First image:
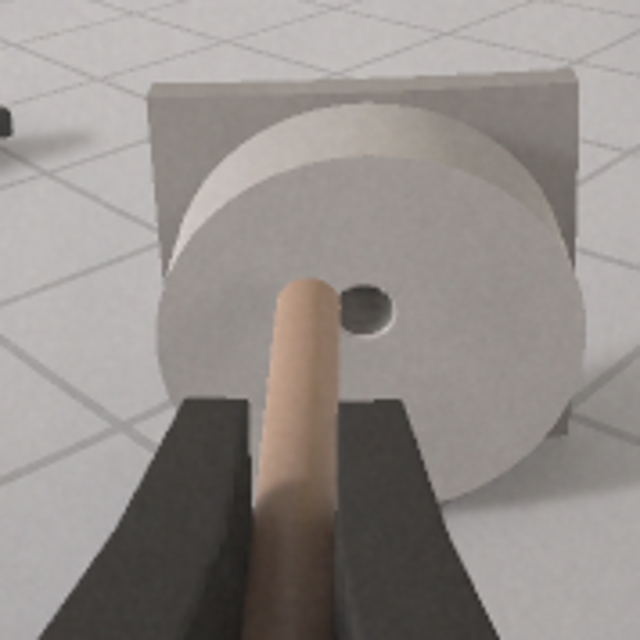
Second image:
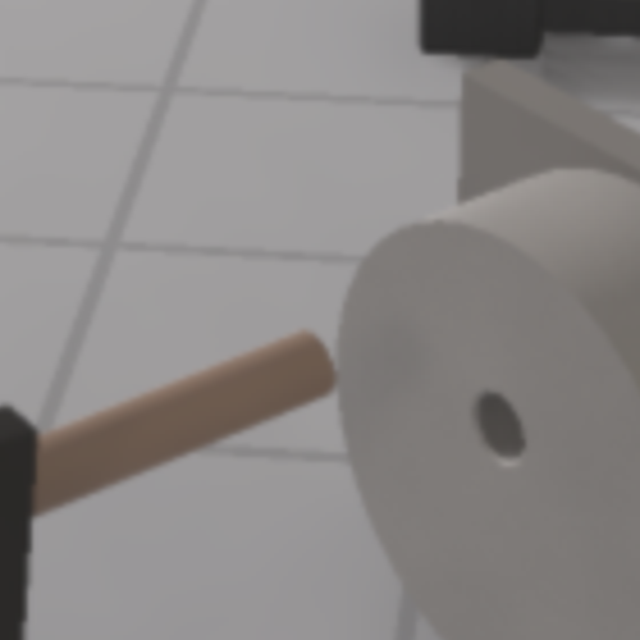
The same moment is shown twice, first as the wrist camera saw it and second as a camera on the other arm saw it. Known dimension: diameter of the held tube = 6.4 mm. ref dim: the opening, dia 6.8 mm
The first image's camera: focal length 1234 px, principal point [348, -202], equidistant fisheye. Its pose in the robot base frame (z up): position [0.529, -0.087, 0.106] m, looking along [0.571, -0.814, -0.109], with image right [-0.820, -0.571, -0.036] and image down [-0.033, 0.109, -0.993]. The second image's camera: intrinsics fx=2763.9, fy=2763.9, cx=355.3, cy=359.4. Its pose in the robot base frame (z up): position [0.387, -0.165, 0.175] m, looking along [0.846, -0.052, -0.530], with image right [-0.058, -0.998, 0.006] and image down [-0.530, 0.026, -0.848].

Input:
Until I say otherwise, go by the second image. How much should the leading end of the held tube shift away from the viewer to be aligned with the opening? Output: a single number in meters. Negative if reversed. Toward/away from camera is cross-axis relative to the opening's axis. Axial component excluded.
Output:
0.003
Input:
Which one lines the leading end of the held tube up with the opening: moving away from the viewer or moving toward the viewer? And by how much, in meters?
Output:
away, 0.003 m
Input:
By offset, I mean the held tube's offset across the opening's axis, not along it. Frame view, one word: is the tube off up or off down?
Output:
up
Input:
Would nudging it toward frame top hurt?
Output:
Yes
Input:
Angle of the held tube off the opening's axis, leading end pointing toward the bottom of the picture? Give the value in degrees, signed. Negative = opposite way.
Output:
0
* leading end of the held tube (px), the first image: [308, 305]
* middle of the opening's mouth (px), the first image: [363, 312]
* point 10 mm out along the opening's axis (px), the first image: [364, 357]
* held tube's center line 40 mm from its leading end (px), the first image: [292, 567]
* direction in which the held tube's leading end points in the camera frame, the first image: [0.00, -0.11, 0.99]
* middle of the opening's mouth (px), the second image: [497, 427]
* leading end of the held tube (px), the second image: [313, 363]
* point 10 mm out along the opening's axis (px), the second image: [415, 464]
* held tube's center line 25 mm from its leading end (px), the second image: [79, 459]
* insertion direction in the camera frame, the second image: [0.79, -0.32, 0.53]
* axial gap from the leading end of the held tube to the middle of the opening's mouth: 0.018 m
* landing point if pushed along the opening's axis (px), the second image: [464, 302]
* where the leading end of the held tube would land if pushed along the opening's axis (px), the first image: [313, 229]
